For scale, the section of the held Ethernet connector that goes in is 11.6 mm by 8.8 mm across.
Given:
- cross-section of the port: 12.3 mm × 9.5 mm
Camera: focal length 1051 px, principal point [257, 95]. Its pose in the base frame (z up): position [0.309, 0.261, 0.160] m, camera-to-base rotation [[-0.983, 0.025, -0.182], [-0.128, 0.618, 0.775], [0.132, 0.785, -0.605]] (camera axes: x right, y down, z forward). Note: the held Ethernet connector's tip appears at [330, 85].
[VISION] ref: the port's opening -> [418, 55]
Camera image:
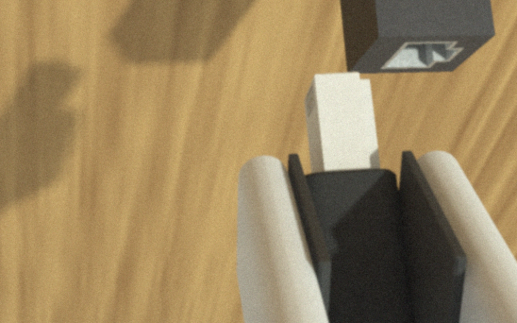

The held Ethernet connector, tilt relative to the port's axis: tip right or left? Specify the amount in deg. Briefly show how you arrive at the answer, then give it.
Tip at [330, 85]
30 mm back along its center line: [352, 284]
If it were straight, that would be at [349, 286]
The difference has a component of 3.4 px right
At about 7.01 px/mm, that's 3.4 / 7.01 = 0.5 mm
Its rear end leans asin(0.5 / 30) = 1° that way, so its tip points left
Answer: Left, 1°
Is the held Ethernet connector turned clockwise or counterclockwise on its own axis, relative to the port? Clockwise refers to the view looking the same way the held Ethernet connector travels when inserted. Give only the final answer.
Counterclockwise
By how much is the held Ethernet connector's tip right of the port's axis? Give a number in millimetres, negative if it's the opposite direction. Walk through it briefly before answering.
Tip at [330, 85], port at [418, 55]
Gap along the axis ≈ 6.6 mm
Pushed straight in, it lands at [326, 43]
Its miss has a component of 89.7 px left
Scale that way ≈ 6.4 px/mm
Offset = 89.7 / 6.4 = 14.0 mm
Answer: -14.0
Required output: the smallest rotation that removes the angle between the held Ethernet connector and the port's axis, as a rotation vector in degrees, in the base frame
[-3, 0, 0]
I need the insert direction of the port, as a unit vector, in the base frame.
[0.00, -0.38, -0.92]
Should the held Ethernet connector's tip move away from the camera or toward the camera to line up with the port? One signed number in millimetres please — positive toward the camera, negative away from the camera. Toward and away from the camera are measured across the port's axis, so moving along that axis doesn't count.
-11.7
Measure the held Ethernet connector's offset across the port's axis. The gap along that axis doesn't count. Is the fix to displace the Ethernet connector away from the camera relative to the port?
Yes
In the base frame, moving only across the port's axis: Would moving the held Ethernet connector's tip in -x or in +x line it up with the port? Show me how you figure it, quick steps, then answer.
Move right ≈ 14.0 mm, along [-0.95, -0.28, 0.12]
Move away from the camera ≈ 11.7 mm, along [-0.30, 0.88, -0.36]
x: 14.0 × -0.95 + 11.7 × -0.3 = -16.8 mm
Answer: -x
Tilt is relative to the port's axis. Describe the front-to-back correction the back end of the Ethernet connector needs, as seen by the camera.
Leaning away from the camera
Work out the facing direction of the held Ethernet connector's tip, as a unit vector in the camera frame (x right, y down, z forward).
[-0.08, -0.95, 0.31]
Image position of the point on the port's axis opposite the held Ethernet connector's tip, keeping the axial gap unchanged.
[422, 94]
